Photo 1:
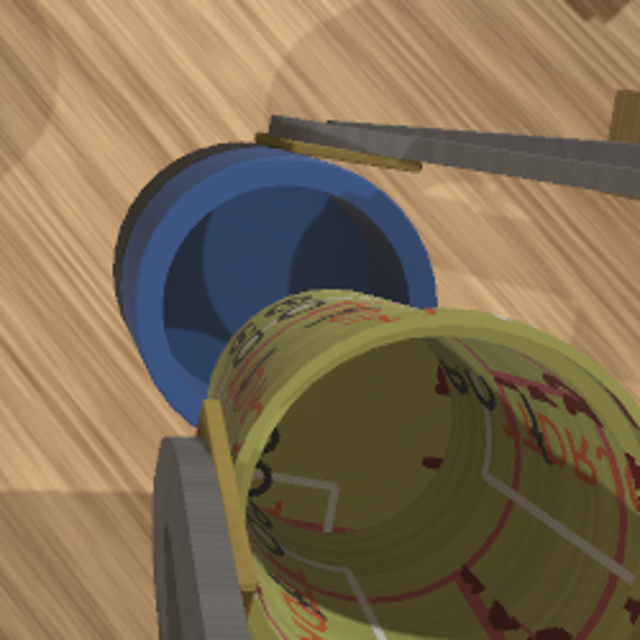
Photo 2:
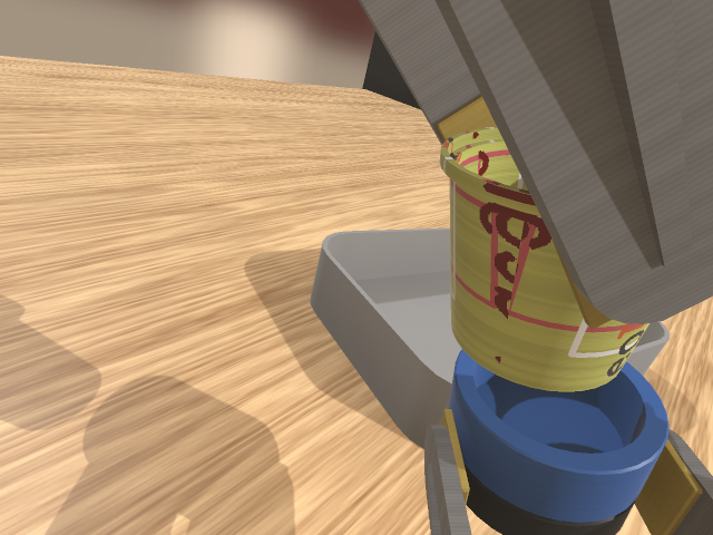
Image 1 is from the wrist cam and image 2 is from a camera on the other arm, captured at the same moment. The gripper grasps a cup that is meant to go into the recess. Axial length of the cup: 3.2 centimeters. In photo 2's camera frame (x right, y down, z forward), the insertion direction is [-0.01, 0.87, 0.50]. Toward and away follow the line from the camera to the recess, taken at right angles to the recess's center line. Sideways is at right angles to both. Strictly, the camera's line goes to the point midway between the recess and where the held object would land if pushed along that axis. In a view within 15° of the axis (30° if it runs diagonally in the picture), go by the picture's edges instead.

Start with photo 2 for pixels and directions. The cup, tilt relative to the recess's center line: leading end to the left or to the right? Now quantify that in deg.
0 deg

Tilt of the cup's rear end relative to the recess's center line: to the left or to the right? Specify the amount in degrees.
0 deg

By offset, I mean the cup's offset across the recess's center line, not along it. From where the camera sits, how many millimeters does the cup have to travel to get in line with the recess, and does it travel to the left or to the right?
6.2 mm, to the right

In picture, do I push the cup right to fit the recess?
Yes

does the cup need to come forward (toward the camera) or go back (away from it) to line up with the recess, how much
back, 6.2 mm

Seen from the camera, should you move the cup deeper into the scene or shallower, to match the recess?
Deeper
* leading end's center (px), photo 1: (330, 413)
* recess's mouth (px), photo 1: (285, 308)
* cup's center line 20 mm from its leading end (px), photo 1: (396, 483)
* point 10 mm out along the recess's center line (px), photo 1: (308, 327)
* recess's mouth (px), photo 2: (554, 384)
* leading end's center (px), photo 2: (533, 332)
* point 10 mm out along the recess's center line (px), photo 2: (566, 346)
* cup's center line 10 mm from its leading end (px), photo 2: (545, 285)
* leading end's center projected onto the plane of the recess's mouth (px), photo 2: (517, 393)
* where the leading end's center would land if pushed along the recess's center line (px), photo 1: (293, 373)
